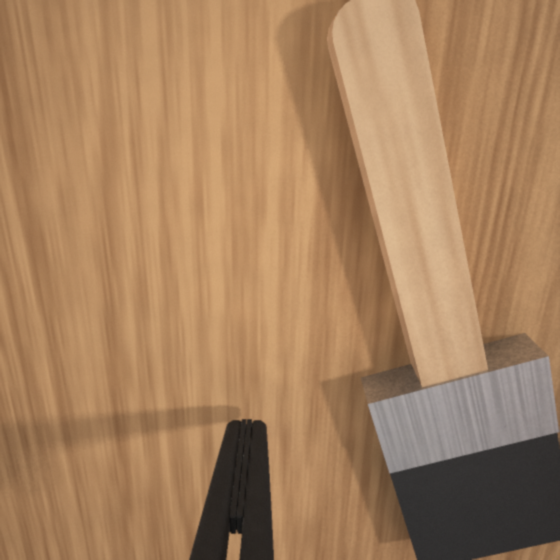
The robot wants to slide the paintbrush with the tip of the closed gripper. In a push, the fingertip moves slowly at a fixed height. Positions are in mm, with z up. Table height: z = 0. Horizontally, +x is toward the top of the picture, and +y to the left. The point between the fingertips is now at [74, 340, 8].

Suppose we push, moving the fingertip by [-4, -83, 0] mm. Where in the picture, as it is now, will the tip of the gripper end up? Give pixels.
[526, 437]

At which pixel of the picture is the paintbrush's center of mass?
[450, 380]

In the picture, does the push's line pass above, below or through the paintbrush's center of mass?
Below it

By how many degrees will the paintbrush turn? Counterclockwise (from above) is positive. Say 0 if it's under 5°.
28
